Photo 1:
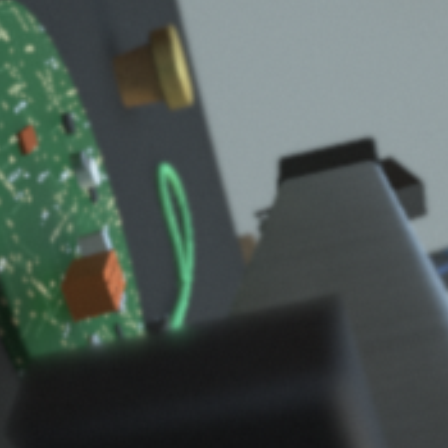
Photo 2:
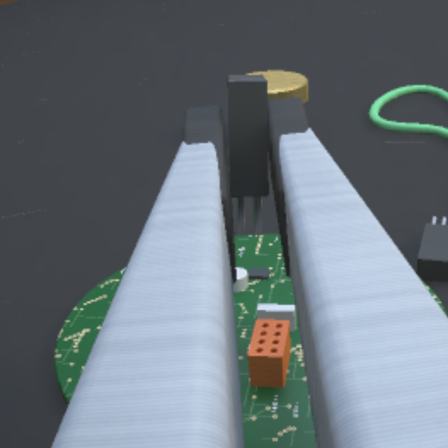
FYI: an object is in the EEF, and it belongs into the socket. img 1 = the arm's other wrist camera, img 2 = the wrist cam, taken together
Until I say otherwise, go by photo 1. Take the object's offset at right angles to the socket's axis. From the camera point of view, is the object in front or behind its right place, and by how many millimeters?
In front, 4.7 mm
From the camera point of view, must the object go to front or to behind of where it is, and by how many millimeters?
To behind, 4.7 mm
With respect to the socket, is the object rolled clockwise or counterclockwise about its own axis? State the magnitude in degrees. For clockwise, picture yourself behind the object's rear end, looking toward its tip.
11 degrees counterclockwise
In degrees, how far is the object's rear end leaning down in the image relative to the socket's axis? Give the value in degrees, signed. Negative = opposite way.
-3
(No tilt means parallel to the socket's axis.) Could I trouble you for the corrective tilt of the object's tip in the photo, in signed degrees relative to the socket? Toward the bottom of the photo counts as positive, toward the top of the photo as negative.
-3°
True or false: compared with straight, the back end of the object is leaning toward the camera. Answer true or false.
false
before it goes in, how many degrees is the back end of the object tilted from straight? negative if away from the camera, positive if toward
-11°
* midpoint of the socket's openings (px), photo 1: (115, 278)
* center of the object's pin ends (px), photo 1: (264, 233)
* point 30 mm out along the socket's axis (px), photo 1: (251, 240)
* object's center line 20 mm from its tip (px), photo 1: (353, 203)
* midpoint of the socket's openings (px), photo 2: (269, 337)
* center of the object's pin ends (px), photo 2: (249, 227)
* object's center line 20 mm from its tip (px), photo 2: (247, 137)
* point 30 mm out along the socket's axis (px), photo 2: (262, 230)
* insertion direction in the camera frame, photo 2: [0.04, 0.93, 0.36]
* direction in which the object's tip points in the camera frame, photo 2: [0.01, 0.98, 0.17]
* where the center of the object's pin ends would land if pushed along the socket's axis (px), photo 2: (257, 347)
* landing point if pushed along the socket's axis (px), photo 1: (109, 276)
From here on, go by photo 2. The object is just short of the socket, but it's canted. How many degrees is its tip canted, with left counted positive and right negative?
+2°
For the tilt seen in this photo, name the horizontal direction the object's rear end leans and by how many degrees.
Right, 2°
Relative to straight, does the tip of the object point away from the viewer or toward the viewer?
toward
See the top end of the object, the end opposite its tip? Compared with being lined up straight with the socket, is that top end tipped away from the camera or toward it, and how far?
Away from the camera, 11 degrees.
